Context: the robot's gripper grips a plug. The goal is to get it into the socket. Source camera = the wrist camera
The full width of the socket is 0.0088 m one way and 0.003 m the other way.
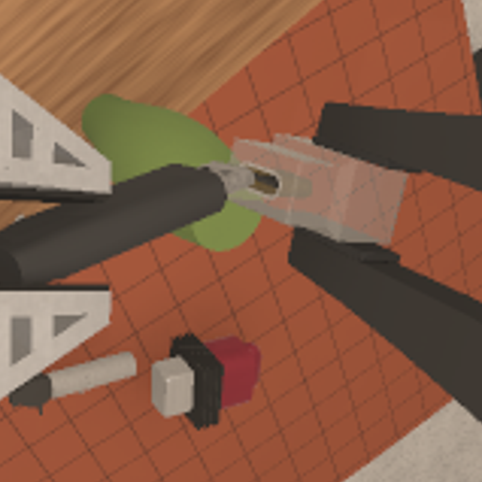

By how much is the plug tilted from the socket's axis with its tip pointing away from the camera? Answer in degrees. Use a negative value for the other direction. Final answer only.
6
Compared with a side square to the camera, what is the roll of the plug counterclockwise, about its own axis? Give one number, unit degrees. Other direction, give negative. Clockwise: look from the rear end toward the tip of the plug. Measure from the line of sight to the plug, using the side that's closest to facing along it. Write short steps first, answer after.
Across its tip, its midline runs from (232, 163) to (233, 181)
Square to the camera, that would run from (229, 164) to (236, 181)
So it's rolled about 24° clockwise
Final answer: -24
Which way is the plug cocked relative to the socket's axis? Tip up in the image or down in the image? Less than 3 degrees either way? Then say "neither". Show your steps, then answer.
Tip at (233, 172)
30 mm back along its center line: (55, 242)
If it were straight, that would be at (36, 154)
The difference has a component of 85.9 px down in the image
At about 8.7 px/mm, that's 85.9 / 8.7 = 9.9 mm
Its rear end leans asin(9.9 / 30) = 19° that way, so its tip points up in the image
Final answer: up
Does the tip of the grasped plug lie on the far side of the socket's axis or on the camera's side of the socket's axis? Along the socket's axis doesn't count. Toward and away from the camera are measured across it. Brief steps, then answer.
Tip at (233, 172), socket at (258, 180)
Gap along the axis ≈ 9.2 mm
Pushed straight in, it lands at (282, 178)
Its miss has a component of 23.2 px towards the camera
Scale that way ≈ 4.78 px/mm
Offset = 23.2 / 4.78 = 4.9 mm
Final answer: camera's side
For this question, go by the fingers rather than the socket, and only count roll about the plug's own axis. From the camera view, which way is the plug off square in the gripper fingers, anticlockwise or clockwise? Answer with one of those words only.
clockwise
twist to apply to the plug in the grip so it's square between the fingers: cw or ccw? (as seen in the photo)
ccw
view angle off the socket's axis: 47 degrees
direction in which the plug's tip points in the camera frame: [0.72, -0.34, 0.61]
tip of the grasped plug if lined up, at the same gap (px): (209, 175)
